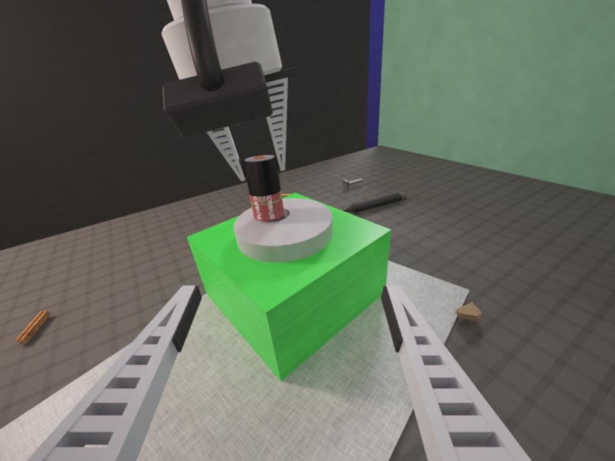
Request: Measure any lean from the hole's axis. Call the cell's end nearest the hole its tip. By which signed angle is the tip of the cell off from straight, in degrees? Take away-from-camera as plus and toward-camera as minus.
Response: -6°
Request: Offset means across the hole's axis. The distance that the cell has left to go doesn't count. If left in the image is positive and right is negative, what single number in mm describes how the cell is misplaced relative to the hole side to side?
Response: +5 mm
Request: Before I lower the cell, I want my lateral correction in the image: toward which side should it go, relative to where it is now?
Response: The right.
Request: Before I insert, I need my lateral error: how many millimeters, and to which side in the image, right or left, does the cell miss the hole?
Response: 5 mm, left
